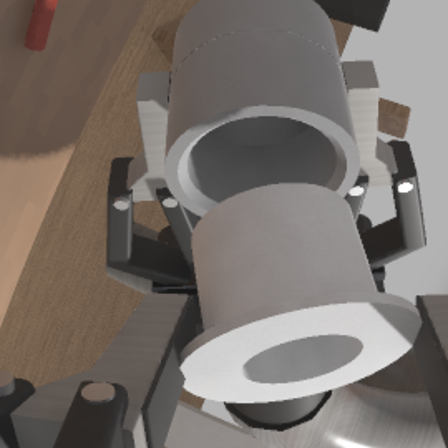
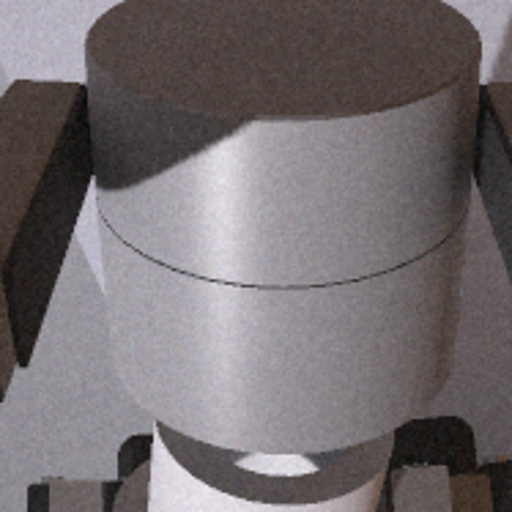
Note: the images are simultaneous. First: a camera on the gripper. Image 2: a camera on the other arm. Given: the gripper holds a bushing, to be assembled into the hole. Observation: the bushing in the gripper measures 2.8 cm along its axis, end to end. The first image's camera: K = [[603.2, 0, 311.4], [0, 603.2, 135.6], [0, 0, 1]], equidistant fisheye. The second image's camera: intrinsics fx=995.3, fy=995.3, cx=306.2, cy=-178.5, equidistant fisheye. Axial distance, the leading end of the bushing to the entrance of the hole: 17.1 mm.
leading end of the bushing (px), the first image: [272, 234]
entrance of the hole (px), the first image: [262, 174]
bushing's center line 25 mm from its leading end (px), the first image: [299, 346]
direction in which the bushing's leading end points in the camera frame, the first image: [-0.23, -0.73, 0.64]
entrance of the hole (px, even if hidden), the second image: [283, 337]
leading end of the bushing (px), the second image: [275, 419]
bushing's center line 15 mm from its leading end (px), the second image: [264, 487]
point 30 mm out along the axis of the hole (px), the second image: [284, 489]
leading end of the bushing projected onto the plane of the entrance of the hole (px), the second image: [274, 327]
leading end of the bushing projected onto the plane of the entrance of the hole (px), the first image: [267, 168]
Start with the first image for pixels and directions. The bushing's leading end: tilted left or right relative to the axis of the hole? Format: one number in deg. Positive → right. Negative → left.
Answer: -7
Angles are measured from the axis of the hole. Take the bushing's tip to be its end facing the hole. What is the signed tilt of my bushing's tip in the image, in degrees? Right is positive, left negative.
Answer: -7°
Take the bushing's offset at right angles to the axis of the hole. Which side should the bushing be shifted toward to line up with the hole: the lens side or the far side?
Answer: the far side
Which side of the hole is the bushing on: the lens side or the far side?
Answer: the lens side
